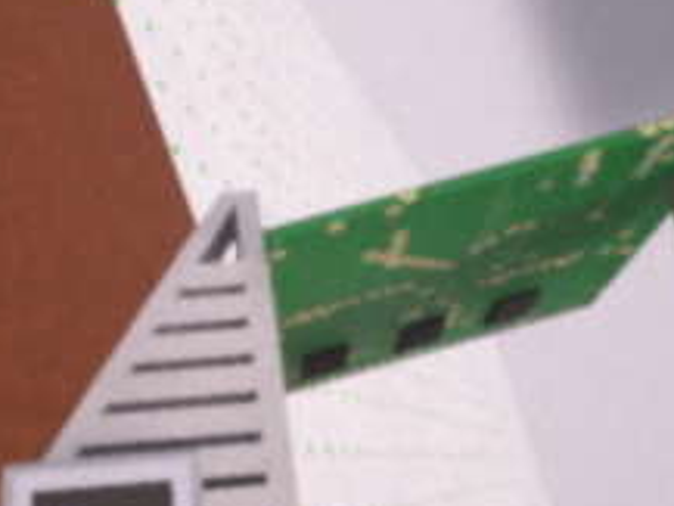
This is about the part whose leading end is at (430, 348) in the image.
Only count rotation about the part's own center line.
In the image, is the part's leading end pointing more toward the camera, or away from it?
Away

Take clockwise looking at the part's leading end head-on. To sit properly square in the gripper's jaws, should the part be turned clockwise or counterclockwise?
Counterclockwise

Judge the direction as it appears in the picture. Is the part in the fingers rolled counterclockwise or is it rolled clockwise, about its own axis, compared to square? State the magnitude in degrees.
Counterclockwise, 11°

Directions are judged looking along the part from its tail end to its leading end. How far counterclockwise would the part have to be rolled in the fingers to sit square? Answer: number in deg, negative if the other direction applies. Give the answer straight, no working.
-11
